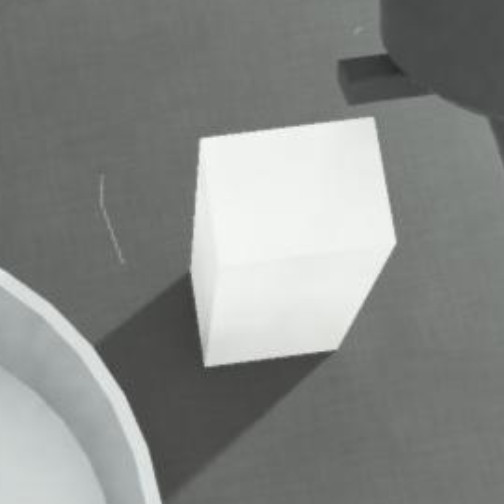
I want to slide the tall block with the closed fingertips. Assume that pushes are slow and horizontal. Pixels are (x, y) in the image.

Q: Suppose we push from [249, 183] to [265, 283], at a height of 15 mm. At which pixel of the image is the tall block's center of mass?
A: [278, 258]

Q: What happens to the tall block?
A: It slides along with almost no turn.
